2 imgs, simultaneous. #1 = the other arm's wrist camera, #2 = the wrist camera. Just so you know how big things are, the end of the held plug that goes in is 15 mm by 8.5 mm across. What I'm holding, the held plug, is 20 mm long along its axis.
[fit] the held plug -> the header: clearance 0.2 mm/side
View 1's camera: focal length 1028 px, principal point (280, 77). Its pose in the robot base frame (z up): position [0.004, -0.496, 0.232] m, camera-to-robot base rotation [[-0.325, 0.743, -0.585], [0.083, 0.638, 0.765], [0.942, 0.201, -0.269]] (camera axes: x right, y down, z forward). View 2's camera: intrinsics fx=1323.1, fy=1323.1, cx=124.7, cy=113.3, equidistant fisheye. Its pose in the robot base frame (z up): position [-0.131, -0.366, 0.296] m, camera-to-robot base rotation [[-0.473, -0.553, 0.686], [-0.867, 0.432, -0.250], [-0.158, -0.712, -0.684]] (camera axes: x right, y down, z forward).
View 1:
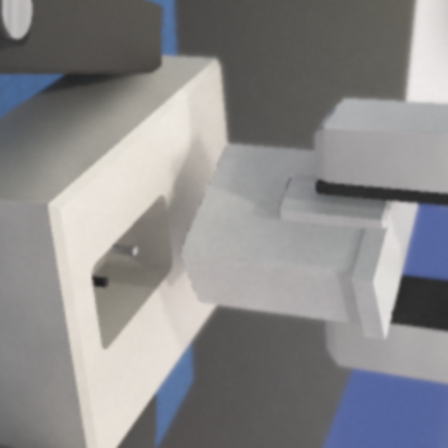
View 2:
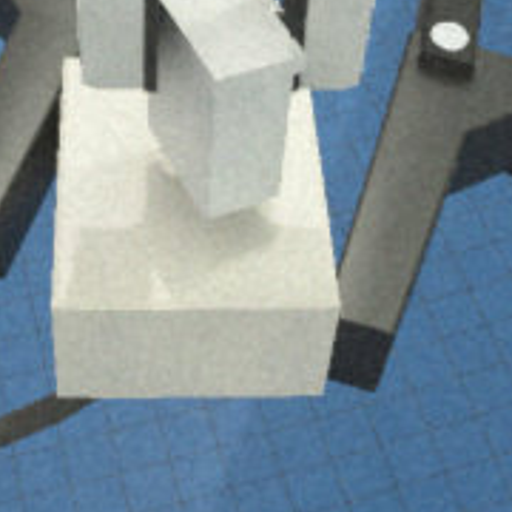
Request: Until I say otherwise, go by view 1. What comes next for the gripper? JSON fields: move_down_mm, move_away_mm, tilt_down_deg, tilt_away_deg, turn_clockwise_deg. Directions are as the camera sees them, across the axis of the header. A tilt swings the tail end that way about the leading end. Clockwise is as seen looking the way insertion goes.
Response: {"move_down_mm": 5.5, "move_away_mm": -7.9, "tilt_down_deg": 0, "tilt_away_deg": 0, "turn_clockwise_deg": 22}
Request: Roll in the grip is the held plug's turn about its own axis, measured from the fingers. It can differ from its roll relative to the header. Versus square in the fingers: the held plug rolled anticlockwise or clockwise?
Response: Anticlockwise
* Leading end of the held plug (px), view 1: (212, 221)
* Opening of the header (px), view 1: (135, 268)
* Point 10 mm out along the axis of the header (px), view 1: (231, 280)
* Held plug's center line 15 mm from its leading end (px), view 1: (352, 236)
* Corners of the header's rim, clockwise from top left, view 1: (164, 190), (173, 268), (102, 354), (89, 268)
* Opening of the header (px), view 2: (201, 123)
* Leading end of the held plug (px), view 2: (212, 159)
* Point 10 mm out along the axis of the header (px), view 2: (205, 54)
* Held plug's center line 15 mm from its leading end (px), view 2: (219, 49)
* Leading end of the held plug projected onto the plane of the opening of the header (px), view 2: (210, 187)
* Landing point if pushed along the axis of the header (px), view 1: (176, 217)
